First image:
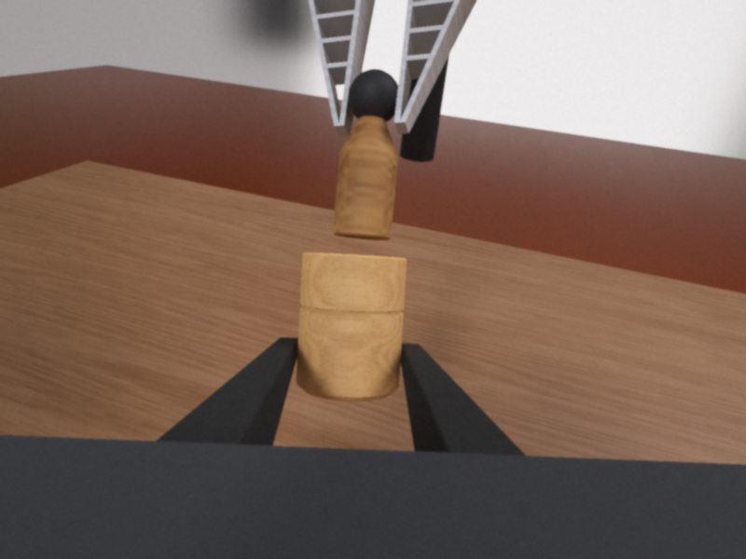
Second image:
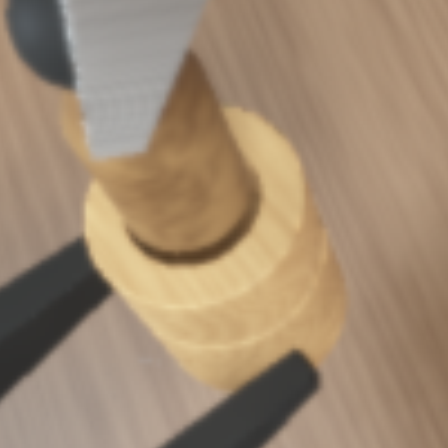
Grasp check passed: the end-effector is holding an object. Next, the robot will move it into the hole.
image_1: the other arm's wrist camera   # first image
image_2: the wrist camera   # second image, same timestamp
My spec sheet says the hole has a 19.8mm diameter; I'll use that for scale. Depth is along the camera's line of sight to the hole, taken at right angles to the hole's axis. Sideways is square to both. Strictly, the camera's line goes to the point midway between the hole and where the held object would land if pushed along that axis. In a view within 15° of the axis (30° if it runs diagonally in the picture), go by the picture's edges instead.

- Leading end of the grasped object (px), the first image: [361, 237]
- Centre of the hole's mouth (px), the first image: [354, 255]
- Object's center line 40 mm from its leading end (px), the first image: [373, 104]
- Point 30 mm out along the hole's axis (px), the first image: [360, 156]
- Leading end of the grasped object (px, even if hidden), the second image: [184, 192]
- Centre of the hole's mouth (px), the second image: [190, 200]
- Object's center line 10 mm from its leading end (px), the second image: [165, 157]
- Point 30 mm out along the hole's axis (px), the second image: [122, 86]
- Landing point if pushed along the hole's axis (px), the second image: [195, 210]
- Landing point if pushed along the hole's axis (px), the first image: [360, 256]

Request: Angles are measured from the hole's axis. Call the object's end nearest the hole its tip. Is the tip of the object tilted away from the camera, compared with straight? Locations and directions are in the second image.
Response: Yes

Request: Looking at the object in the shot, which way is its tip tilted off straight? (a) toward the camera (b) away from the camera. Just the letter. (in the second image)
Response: b

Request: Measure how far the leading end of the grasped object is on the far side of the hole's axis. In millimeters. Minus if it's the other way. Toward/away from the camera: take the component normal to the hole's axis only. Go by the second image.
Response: -1.7
